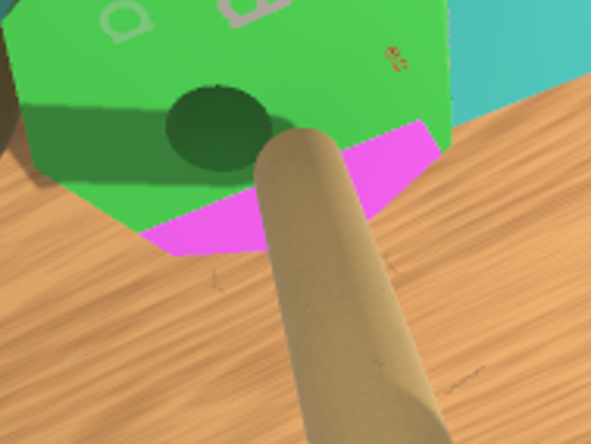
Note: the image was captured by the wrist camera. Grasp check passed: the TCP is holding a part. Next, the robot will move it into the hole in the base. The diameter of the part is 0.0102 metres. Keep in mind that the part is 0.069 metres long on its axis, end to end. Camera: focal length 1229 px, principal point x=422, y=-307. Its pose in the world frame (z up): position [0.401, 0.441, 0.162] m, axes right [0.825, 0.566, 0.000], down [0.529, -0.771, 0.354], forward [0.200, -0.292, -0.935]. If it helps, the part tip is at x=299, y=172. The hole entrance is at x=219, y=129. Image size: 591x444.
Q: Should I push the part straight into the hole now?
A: Not yet. Tilt the part's tail end 9 degrees left and 20 degrees away from the camera, pivoting on its leading end. Shift the part 9.9 mm left. Then slide it straight in.

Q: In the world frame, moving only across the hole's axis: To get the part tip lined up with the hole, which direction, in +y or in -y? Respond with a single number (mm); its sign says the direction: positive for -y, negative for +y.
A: 4.0

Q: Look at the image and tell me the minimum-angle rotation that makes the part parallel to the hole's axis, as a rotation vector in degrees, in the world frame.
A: [22, -1, 0]

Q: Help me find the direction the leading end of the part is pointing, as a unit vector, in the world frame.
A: [-0.01, -0.37, -0.93]

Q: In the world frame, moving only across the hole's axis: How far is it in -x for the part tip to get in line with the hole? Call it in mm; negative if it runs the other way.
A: 9.0

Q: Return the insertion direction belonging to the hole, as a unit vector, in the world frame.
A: [0.00, 0.00, -1.00]
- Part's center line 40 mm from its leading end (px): x=360, y=381
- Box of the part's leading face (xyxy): [253, 127, 343, 216]
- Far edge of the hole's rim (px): x=212, y=171
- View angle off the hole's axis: 41 degrees
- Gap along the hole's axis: 5.0 mm
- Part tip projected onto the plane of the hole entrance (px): x=303, y=141
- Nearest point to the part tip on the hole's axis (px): x=212, y=159
